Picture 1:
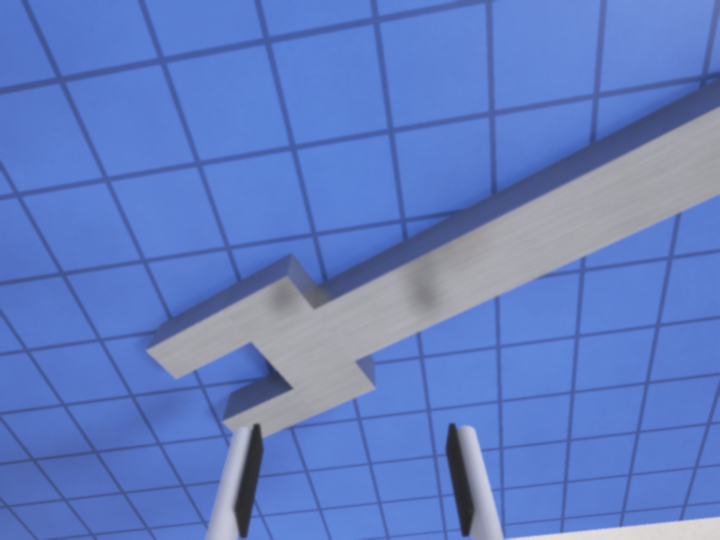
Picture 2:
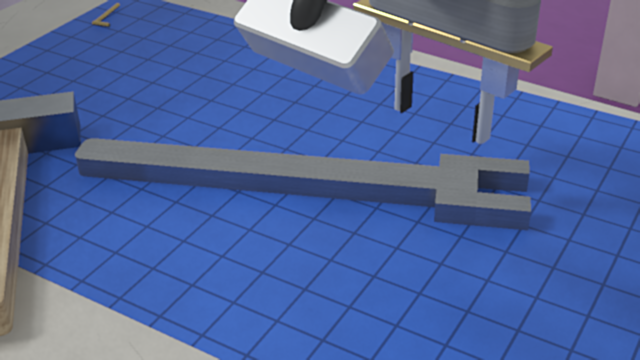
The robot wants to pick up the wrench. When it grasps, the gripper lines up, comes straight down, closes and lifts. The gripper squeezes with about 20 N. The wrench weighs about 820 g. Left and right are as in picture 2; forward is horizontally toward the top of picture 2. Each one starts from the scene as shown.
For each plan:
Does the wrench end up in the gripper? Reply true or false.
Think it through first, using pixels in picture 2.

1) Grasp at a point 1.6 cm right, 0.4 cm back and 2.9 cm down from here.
Open fingertips: [431, 153] and [500, 182]
Their height above the table: 1.6 cm
Way in: clear.
Between the pads: nothing. They close 0.2 cm short of it.
Answer: false

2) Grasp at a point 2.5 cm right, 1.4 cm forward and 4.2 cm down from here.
Open fingertips: [441, 154] and [508, 182]
Their height above the table: 0.2 cm
Way in: a finger hits the wrench at [516, 165].
Answer: false

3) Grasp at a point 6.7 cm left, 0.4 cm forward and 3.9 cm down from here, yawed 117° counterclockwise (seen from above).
Open fingertips: [319, 198] and [337, 153]
Their height above the table: 0.6 cm
Way in: clear.
The fingers overlap it by 0.8 cm from their tips.
Width at the pads: 2.3 cm
Once gripped, the pads press on it head-on.
Weight: about 820 g
Center of mass: [317, 176], 0.7 cm horizontally from the middle of where it's gripped
The pads can hold that.
Answer: true
